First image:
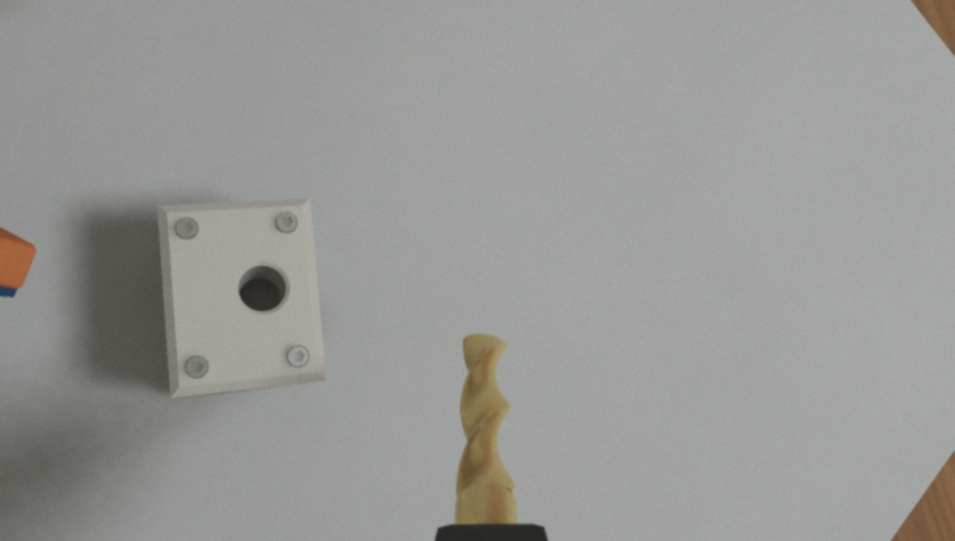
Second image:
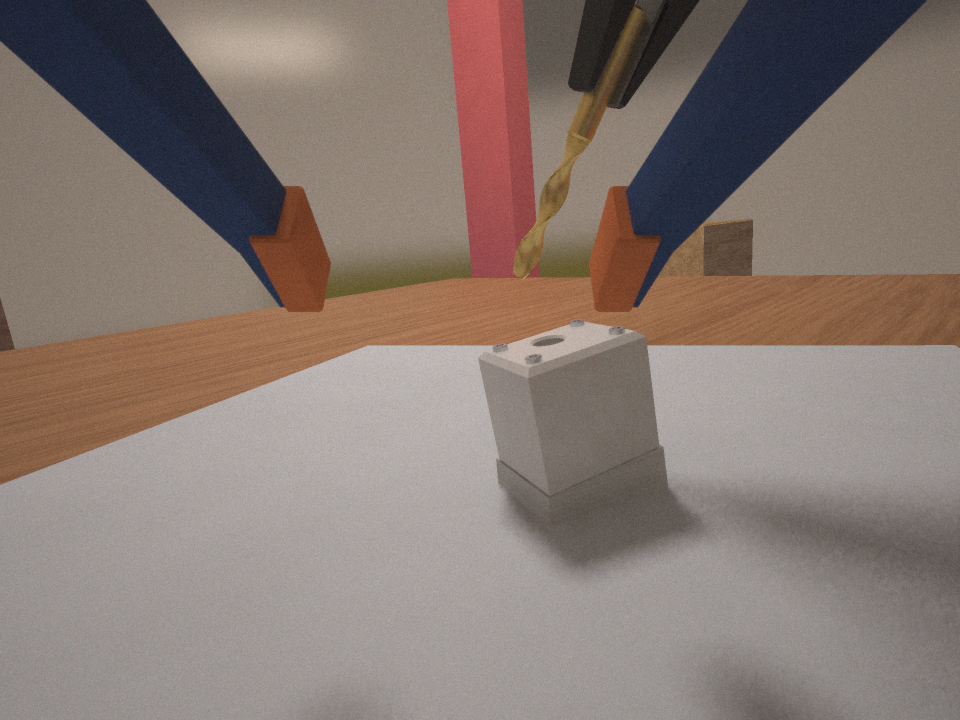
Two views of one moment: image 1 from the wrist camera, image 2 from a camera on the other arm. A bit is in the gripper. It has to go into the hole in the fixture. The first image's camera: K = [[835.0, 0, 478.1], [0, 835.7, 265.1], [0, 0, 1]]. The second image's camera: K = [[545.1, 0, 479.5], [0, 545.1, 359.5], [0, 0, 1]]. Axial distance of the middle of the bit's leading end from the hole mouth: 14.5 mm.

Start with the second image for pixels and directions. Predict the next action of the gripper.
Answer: Swing the bit's rear end 33.8° left and 2.6° away from the camera, pivoting on its leading end. Shift the bit 6 mm right and 45 mm toward the camera. Then slide it straight in.
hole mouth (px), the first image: (262, 287)
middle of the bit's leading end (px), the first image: (485, 343)
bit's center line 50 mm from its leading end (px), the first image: (485, 502)
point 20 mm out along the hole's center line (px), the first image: (265, 276)
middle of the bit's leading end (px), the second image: (518, 275)
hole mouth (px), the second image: (548, 340)
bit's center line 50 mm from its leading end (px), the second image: (577, 140)
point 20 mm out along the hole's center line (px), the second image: (536, 274)
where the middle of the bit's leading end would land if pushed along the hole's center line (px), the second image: (525, 313)
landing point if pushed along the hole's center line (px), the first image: (466, 346)
